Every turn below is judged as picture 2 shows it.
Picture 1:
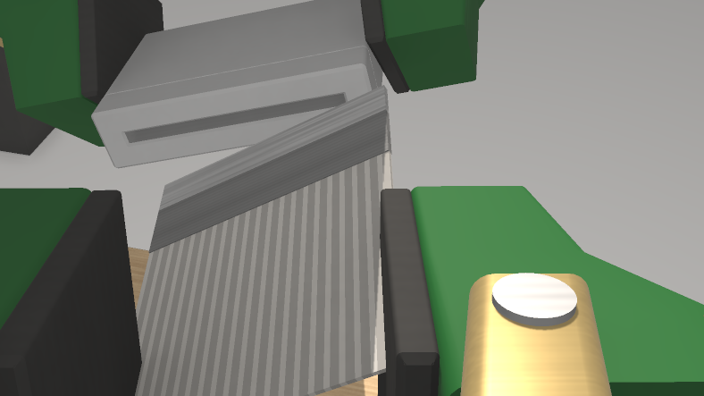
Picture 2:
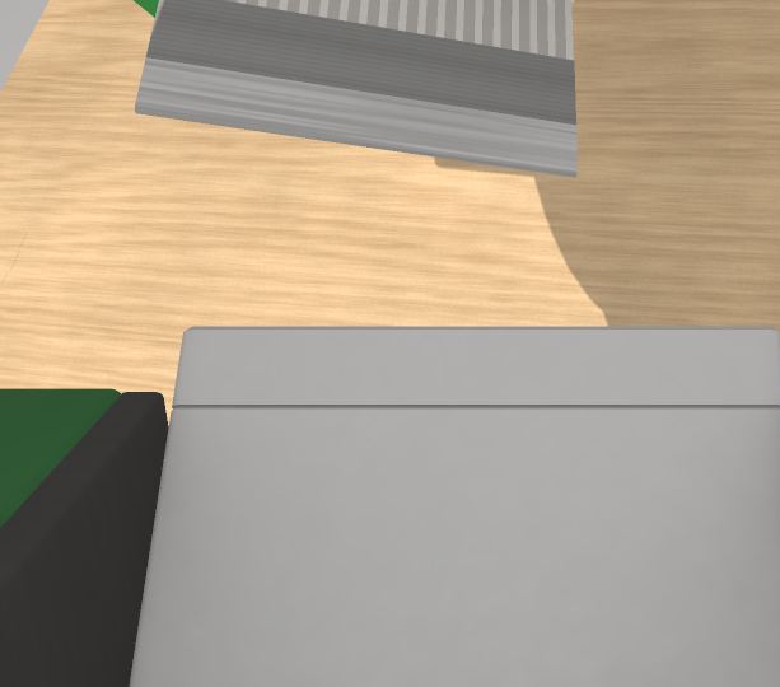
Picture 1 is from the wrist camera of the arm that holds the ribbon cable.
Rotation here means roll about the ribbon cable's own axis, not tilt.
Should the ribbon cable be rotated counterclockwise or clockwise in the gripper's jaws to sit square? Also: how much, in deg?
29.4° counterclockwise
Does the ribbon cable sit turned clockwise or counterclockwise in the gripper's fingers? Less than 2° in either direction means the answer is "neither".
Clockwise
